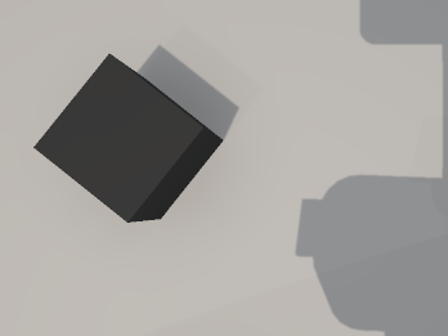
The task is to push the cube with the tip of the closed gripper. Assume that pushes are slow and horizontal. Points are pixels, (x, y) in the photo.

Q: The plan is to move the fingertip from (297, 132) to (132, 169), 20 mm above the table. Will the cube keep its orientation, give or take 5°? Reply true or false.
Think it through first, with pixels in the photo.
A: In the photo, it goes mostly left.
The center of mass is at (137, 143).
The push's line passes below the center of mass.
Pushing left, below the center of mass, turns it clockwise.
Answer: false
